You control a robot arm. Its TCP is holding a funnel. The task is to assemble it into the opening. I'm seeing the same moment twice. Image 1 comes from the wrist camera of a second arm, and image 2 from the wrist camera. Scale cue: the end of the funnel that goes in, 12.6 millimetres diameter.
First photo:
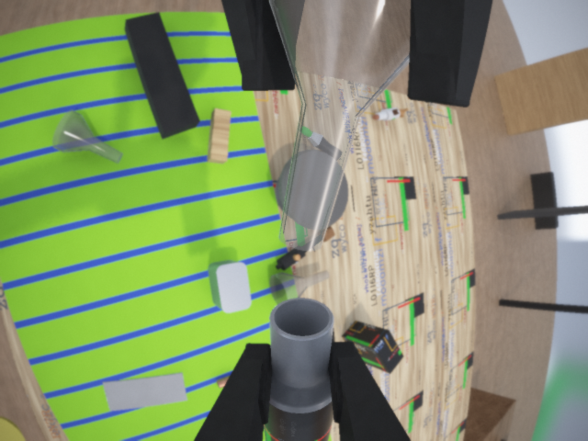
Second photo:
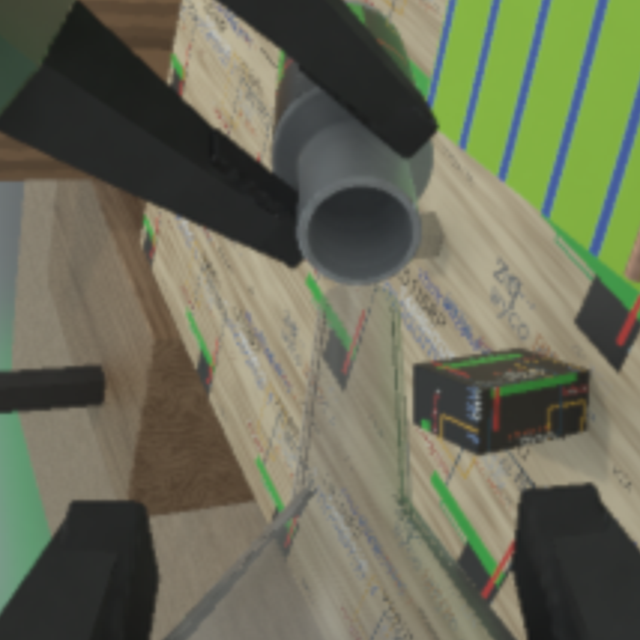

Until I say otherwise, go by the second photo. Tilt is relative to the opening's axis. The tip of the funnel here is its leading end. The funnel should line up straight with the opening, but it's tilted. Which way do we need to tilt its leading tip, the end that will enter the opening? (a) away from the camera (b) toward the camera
a
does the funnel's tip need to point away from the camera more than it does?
yes
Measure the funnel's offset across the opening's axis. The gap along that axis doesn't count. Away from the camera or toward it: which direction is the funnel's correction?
Away from the camera.
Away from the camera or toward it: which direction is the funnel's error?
Toward the camera.
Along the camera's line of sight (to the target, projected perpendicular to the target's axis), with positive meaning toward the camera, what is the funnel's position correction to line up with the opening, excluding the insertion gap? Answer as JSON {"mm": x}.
{"mm": -3.0}
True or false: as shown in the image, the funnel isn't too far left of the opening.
False
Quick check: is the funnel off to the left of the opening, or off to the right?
It's off to the left.
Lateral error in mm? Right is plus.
-1.1 mm
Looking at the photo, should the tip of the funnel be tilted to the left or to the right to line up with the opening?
To the left.
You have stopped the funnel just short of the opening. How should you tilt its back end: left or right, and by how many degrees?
Right, 5°
